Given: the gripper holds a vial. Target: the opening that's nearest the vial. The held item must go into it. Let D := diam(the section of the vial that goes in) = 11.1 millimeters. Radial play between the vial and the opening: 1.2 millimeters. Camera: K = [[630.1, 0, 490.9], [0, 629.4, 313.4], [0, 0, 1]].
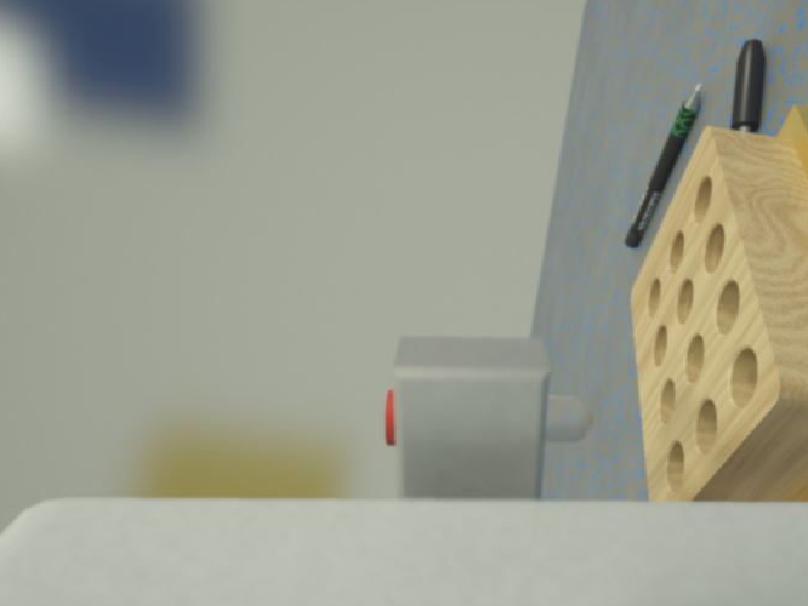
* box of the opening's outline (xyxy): [693, 399, 716, 453]
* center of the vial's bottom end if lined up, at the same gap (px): (590, 409)
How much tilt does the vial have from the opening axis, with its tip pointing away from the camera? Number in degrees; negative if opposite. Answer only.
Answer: -2.3
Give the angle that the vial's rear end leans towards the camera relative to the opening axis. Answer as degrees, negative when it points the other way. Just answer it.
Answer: -2.3
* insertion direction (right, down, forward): [0.99, 0.15, 0.05]
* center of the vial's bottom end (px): (592, 419)
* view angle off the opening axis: 67.3°
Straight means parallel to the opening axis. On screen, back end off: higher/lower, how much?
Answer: Lower, 7.7°
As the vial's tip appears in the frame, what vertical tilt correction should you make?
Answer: Tip tilted down
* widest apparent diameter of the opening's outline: 54 px
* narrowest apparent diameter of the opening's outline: 22 px
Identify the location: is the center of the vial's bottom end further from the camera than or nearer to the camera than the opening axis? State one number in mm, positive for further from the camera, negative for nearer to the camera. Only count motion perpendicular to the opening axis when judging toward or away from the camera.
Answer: -4.0
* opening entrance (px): (704, 426)
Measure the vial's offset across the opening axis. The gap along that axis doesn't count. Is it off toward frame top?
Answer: No
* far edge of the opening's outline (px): (694, 425)
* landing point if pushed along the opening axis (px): (710, 436)
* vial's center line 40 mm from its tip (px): (427, 417)
